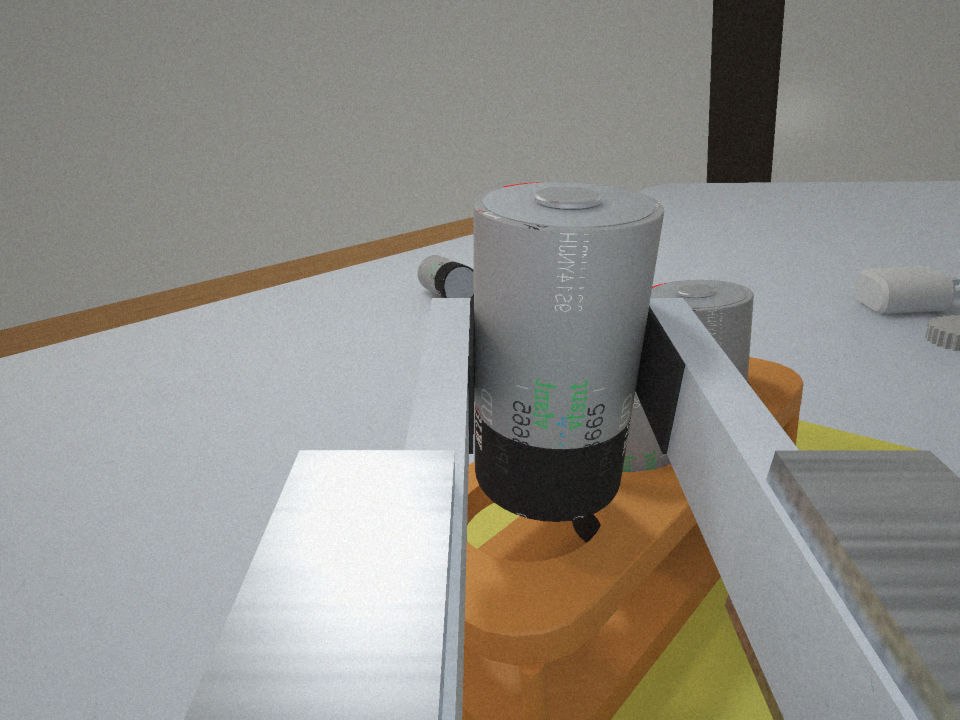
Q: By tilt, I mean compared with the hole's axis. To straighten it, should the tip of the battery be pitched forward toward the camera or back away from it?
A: The tip should be pitched forward toward the camera.
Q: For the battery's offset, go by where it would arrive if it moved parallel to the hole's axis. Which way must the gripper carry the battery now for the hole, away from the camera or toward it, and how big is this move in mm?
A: Away from the camera, 3 mm.
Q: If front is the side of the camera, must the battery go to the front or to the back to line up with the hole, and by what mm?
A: To the back, 3 mm.
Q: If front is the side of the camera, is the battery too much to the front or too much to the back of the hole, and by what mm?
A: Too much to the front, 3 mm.
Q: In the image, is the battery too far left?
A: No
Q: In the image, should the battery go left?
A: Yes
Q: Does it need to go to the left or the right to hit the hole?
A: left
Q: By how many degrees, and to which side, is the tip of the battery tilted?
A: 7° to the left
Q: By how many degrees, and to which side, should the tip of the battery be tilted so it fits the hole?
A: 7° to the right
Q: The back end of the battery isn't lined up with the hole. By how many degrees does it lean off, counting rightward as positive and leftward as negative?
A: +7°
